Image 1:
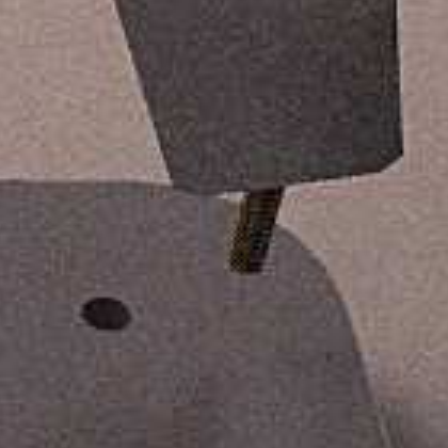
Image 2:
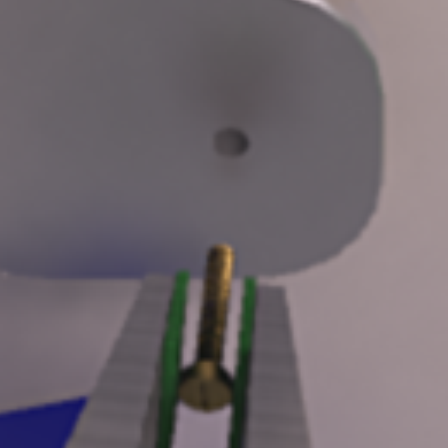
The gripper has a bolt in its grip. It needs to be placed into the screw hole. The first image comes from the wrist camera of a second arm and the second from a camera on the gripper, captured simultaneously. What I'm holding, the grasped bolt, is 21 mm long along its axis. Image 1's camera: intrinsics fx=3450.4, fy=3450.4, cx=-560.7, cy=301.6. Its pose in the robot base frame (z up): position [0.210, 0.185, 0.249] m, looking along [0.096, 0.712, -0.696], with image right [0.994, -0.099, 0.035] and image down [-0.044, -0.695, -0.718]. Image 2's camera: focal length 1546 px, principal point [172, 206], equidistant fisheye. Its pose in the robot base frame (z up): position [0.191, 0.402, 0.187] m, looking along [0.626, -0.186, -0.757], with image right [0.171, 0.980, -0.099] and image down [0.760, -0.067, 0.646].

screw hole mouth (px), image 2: [230, 143]
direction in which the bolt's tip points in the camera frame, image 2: [0.10, -0.65, 0.76]
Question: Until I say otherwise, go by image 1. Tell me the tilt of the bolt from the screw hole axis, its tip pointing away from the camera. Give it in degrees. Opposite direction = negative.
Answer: 0
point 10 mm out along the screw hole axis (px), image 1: [127, 223]
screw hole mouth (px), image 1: [106, 314]
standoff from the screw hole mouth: 7 mm
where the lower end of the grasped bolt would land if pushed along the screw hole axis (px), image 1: [227, 326]
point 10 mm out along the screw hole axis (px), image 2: [223, 203]
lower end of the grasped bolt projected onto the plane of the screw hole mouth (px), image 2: [225, 211]
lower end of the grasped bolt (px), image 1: [244, 263]
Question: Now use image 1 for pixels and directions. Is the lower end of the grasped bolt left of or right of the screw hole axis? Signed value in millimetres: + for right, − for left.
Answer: 10
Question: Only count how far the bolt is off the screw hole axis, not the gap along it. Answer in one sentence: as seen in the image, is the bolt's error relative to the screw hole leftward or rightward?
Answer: Its error is rightward.
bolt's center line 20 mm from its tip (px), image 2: [205, 389]
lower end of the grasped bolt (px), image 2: [220, 253]
